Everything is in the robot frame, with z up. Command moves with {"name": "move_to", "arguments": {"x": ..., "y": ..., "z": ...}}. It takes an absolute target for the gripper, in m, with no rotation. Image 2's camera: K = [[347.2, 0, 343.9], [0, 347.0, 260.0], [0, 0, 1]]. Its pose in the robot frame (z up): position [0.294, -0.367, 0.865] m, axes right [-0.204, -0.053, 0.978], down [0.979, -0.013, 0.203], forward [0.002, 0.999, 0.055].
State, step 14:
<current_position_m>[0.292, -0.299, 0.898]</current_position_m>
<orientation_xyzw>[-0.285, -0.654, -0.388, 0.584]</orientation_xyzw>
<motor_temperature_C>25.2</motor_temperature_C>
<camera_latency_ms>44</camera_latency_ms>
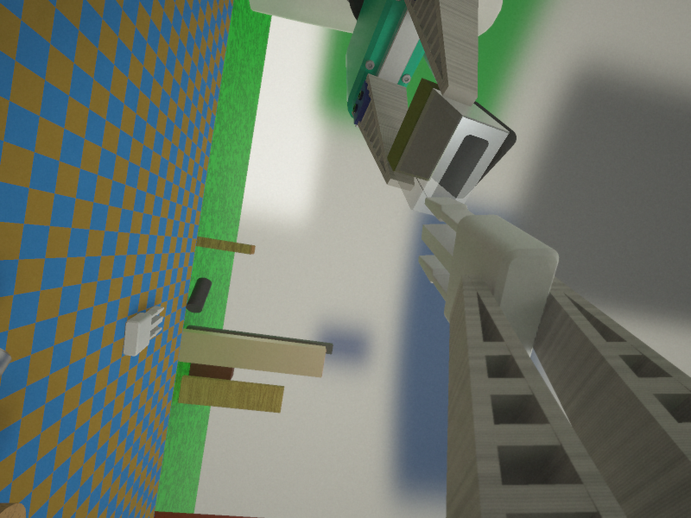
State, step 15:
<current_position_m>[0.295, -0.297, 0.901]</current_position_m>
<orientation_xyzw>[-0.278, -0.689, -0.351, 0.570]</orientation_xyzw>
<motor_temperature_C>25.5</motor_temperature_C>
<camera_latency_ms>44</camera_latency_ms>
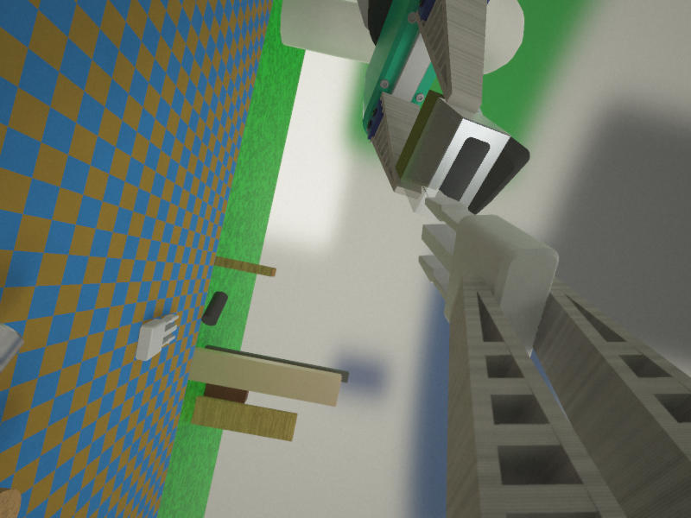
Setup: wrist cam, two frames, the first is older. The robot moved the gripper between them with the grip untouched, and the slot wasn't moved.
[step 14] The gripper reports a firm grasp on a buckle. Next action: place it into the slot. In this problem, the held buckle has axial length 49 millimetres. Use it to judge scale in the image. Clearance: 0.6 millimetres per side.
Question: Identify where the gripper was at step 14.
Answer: [0.292, -0.299, 0.898]

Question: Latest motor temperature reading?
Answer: 25.5 C
